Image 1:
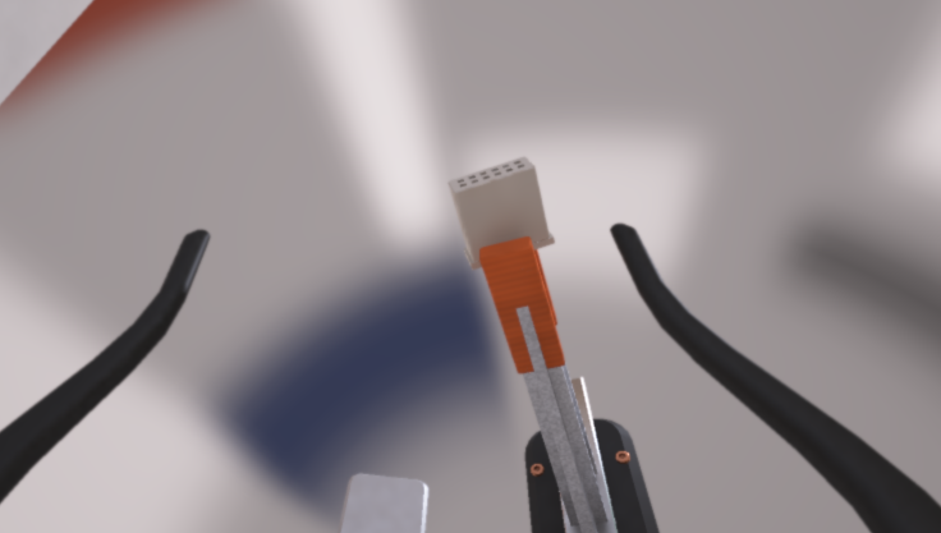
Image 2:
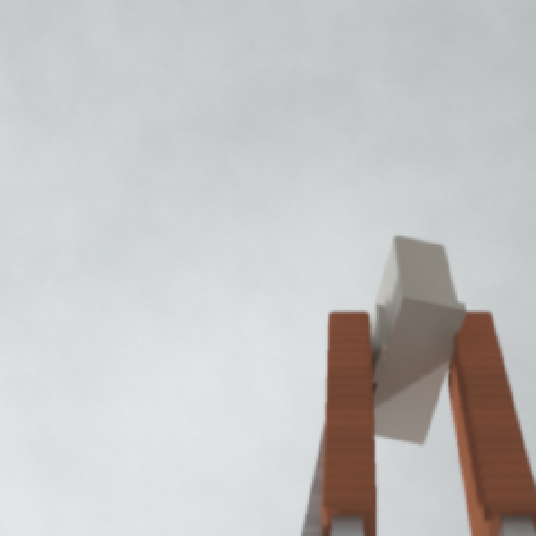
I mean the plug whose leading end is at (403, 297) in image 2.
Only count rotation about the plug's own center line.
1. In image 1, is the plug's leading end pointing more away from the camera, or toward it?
Toward
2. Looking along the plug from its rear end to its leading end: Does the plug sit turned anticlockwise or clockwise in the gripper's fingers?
Clockwise
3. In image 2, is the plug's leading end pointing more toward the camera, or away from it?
Away
